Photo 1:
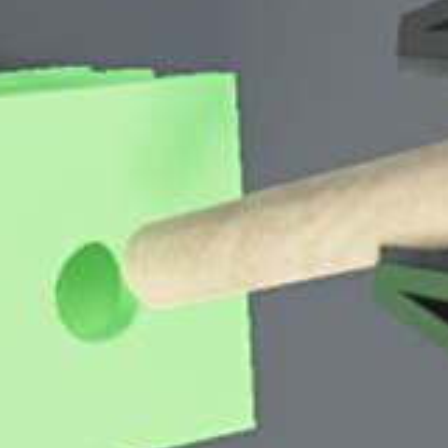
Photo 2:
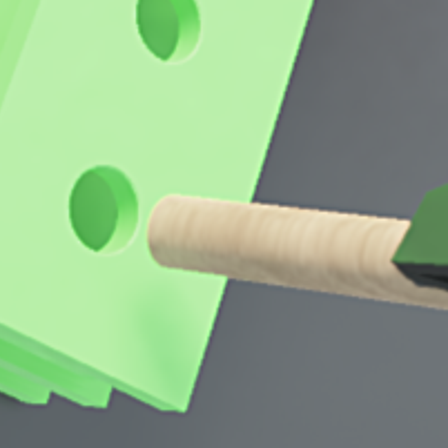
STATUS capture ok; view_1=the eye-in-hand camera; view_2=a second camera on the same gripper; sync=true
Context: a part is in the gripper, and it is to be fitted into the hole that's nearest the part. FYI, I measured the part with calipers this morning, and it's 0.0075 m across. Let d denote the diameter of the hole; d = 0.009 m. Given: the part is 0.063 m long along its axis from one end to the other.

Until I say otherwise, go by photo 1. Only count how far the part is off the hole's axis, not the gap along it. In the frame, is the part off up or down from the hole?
up
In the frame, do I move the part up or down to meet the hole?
down
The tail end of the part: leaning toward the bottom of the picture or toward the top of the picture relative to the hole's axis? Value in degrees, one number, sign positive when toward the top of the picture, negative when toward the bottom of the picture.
13
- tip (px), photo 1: (159, 263)
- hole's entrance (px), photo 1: (100, 290)
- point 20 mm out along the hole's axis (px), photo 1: (231, 319)
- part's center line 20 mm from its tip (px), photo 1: (304, 229)
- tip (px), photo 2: (170, 232)
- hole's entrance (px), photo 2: (105, 210)
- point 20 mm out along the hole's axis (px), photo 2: (236, 199)
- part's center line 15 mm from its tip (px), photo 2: (292, 247)
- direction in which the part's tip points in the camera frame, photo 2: [-0.85, -0.12, 0.52]
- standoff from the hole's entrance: 7.7 mm
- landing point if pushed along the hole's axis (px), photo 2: (122, 235)
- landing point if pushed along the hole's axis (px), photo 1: (112, 255)
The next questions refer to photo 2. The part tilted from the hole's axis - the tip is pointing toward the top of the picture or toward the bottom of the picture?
up
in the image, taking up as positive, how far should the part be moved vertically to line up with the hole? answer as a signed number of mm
+2.7 mm
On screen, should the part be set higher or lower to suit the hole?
higher
